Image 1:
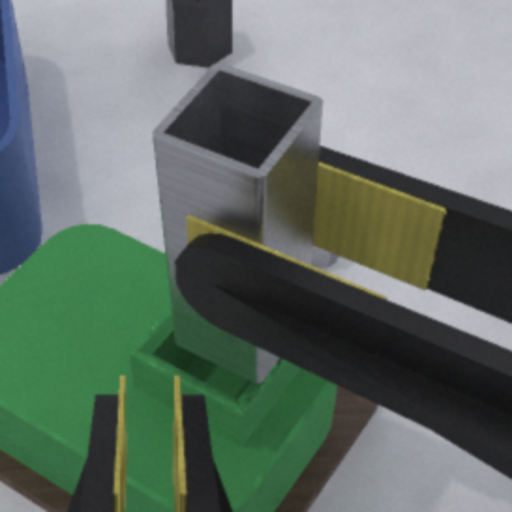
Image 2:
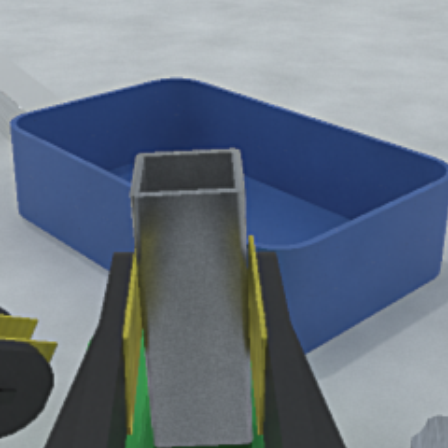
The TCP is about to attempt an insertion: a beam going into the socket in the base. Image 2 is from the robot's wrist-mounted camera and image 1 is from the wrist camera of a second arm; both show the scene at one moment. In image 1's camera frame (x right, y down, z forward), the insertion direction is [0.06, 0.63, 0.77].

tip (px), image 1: [241, 328]
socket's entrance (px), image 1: [221, 337]
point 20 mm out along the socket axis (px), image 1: [221, 271]
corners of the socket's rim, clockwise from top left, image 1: [207, 284], [291, 325], [237, 394], [151, 348]
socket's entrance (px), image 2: [203, 421]
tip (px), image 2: [202, 412]
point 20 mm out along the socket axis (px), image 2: [203, 344]
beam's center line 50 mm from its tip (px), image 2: [189, 196]
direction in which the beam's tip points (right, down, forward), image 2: [0.06, 0.91, 0.41]
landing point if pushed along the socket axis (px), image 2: [202, 435]
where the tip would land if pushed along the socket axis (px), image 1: [241, 347]

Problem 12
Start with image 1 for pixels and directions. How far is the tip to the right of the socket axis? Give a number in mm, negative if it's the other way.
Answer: +3.9

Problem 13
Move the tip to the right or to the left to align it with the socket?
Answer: left

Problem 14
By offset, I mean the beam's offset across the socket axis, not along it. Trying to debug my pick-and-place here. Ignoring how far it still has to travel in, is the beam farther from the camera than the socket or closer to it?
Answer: Closer

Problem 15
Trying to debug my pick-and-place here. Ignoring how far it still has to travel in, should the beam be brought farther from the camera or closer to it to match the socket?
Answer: Farther

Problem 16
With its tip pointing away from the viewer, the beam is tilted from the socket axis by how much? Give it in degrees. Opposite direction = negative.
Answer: +3

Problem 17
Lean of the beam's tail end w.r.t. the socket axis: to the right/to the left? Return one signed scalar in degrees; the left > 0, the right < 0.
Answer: +1
